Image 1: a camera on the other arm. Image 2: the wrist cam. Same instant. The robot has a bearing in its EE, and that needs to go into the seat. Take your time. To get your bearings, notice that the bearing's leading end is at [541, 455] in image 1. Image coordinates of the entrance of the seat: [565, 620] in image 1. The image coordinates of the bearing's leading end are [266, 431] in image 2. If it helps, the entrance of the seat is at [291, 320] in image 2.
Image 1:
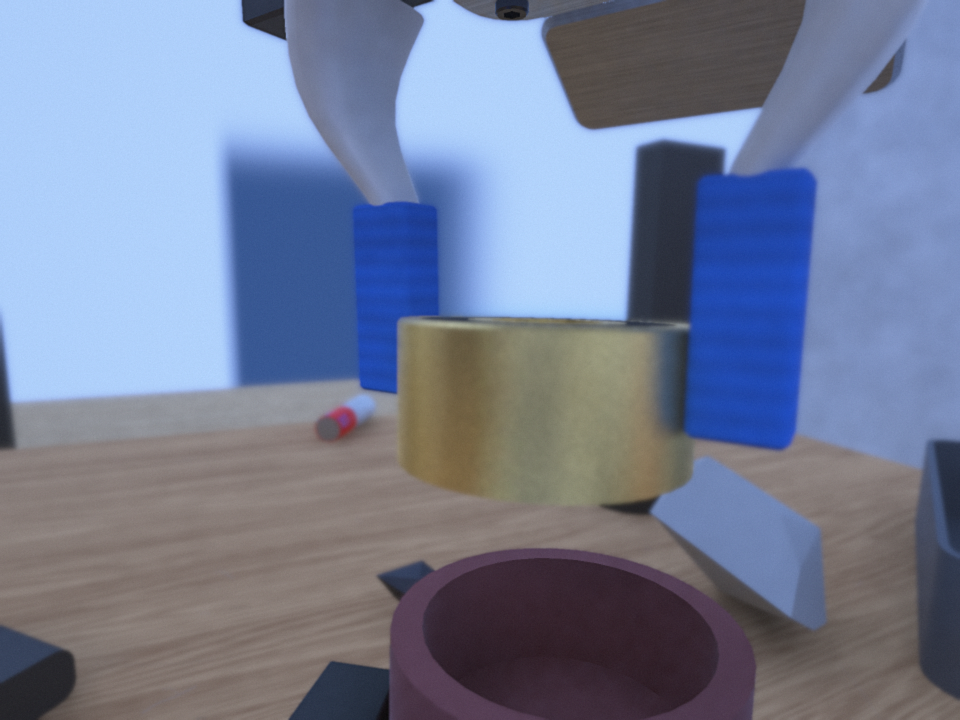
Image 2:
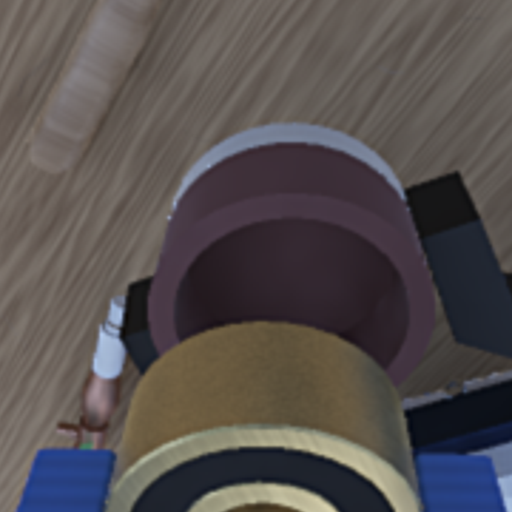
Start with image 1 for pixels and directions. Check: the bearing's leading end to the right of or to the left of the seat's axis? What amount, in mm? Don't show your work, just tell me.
3.5 mm left
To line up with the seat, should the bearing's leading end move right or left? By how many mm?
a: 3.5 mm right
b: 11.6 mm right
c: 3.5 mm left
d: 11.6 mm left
a
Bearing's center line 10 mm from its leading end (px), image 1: [544, 369]
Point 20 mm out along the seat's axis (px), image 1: [572, 456]
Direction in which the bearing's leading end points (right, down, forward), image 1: [-0.02, 0.99, 0.11]
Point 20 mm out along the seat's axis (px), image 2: [293, 422]
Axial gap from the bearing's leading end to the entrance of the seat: 20.0 mm
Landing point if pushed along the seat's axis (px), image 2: [269, 328]
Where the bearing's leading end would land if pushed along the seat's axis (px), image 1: [535, 618]
